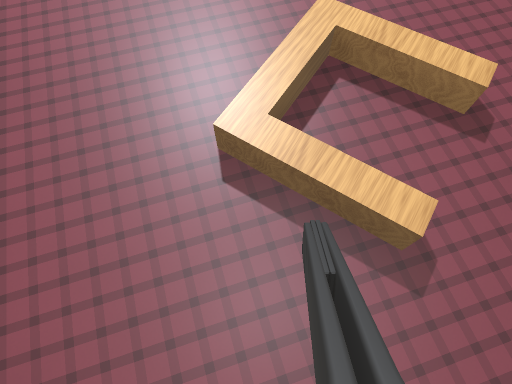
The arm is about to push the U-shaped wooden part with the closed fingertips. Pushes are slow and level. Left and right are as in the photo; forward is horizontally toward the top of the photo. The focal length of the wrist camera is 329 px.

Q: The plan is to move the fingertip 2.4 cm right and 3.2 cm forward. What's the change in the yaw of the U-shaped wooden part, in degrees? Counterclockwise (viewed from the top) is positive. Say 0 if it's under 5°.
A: 11
